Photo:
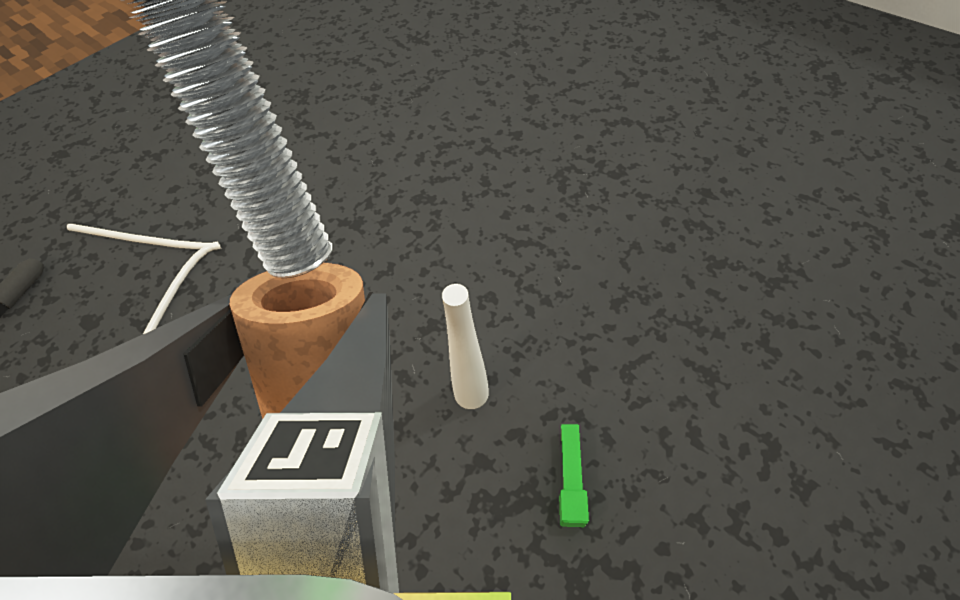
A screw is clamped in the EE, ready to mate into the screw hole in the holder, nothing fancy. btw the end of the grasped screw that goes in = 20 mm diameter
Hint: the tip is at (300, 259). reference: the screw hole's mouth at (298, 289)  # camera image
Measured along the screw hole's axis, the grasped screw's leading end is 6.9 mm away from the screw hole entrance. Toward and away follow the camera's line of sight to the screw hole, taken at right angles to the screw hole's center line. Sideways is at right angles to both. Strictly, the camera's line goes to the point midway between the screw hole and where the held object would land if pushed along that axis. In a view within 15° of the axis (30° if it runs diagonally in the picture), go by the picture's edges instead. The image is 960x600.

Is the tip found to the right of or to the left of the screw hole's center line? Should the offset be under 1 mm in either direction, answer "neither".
Right
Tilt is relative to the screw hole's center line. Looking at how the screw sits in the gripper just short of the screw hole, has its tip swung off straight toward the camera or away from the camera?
Its tip has swung 4° away from the camera.
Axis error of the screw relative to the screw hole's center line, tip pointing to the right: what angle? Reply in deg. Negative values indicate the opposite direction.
13
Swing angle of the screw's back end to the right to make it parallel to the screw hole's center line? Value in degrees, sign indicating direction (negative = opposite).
13
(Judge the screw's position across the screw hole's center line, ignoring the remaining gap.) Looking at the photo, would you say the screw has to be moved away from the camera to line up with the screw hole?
No
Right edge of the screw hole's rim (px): (335, 283)
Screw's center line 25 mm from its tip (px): (262, 181)
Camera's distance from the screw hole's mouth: 16.1 cm
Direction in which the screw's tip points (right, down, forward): [0.19, 0.78, 0.60]
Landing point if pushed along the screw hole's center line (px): (304, 280)
